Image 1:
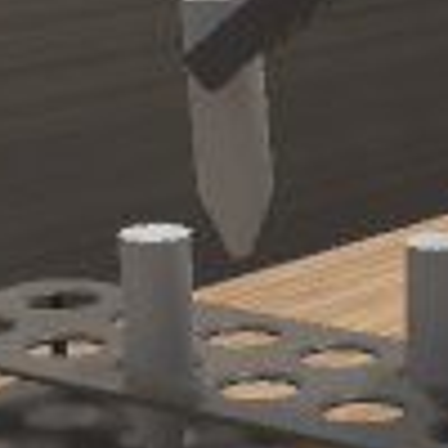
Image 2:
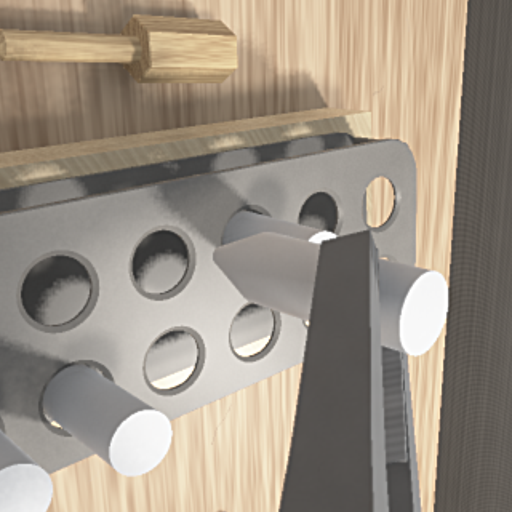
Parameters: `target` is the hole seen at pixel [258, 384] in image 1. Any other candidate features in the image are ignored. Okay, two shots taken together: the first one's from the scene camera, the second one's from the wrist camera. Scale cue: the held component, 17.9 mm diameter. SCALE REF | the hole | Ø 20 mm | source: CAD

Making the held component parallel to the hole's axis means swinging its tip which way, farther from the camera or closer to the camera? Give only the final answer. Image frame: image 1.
farther
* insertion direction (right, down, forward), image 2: [-0.70, -0.24, 0.67]
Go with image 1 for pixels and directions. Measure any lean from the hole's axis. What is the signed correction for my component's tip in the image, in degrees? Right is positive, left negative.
-3.6°
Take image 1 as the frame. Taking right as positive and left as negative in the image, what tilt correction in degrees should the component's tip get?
-3.6°
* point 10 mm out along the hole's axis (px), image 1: [257, 346]
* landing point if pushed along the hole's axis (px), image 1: [244, 399]
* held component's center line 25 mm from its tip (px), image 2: [289, 275]
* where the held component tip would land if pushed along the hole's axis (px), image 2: [144, 230]
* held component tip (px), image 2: [219, 255]
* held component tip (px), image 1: [241, 255]
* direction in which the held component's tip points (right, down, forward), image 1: [0.06, 0.99, 0.15]
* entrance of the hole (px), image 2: [163, 263]
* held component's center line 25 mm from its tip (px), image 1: [232, 153]
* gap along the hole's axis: 36 mm
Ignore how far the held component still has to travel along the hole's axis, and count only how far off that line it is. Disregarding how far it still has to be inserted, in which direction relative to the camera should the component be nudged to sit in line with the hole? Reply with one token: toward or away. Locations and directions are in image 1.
away
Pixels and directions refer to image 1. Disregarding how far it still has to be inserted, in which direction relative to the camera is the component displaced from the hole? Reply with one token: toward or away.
toward
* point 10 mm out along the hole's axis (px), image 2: [182, 270]
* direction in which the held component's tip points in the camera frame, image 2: [-0.77, -0.23, 0.60]
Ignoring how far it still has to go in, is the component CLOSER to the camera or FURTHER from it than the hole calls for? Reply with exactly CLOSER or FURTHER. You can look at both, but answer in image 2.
CLOSER
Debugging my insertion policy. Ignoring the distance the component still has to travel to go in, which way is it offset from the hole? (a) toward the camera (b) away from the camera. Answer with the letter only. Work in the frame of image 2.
a
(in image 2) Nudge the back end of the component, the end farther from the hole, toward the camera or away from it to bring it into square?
Toward the camera
